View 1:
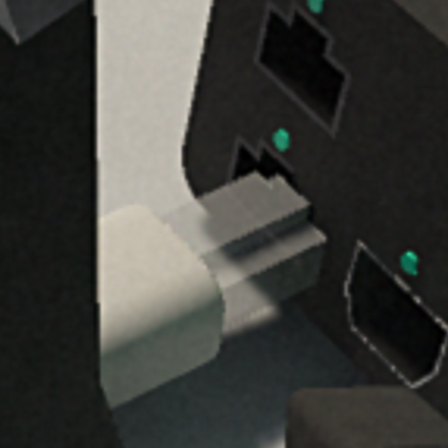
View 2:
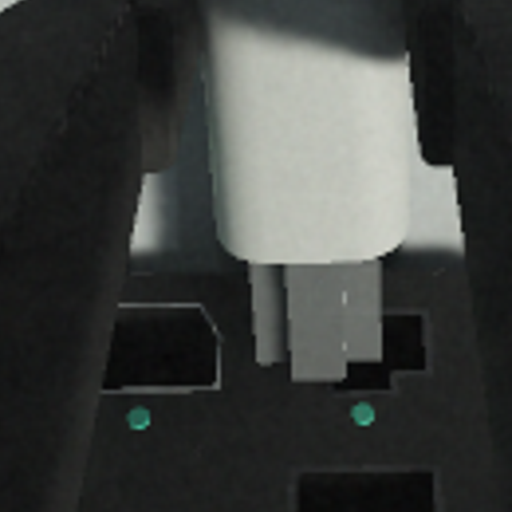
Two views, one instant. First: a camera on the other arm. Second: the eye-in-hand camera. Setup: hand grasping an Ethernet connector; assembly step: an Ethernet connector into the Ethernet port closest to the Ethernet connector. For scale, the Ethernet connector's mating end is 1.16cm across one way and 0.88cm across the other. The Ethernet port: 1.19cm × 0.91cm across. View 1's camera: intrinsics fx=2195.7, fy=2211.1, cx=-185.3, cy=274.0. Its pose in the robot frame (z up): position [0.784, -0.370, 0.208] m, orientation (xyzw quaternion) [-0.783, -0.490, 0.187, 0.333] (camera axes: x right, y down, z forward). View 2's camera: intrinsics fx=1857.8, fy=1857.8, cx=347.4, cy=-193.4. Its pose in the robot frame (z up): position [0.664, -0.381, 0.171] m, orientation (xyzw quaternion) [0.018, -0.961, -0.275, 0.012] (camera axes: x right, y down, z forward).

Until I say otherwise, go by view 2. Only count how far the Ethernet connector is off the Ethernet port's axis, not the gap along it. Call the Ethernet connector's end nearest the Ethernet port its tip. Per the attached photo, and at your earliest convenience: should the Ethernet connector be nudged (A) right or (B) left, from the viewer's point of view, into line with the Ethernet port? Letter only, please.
A
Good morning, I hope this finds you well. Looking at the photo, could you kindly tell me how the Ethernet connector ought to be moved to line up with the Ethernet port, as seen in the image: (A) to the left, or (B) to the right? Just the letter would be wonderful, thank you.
B
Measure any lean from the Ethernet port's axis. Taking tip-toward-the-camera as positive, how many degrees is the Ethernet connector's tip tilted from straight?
3 degrees
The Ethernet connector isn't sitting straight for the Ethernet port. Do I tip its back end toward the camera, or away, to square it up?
Toward
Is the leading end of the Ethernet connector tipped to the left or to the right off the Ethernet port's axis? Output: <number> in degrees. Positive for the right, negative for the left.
1
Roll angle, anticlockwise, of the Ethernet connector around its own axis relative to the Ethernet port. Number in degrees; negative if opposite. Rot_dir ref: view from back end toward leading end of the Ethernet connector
0
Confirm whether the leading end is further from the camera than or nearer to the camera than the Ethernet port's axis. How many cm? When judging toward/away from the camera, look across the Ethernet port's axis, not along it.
Further, 0.05 cm
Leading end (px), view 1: [288, 226]
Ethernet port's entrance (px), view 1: [269, 199]
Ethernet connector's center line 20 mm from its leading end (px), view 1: [134, 298]
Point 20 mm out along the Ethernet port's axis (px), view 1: [115, 261]
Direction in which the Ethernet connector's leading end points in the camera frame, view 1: [0.86, -0.37, 0.35]
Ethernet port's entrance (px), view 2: [361, 343]
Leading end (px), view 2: [319, 337]
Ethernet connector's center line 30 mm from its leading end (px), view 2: [306, 83]
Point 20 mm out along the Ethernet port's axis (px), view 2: [359, 186]
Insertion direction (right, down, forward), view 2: [0.01, 0.85, 0.53]
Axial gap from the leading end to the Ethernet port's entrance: 0.04 cm
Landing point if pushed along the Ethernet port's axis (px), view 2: [319, 340]
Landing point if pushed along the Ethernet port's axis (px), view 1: [291, 225]
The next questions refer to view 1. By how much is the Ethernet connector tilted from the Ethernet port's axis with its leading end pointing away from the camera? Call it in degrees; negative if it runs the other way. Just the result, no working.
-1
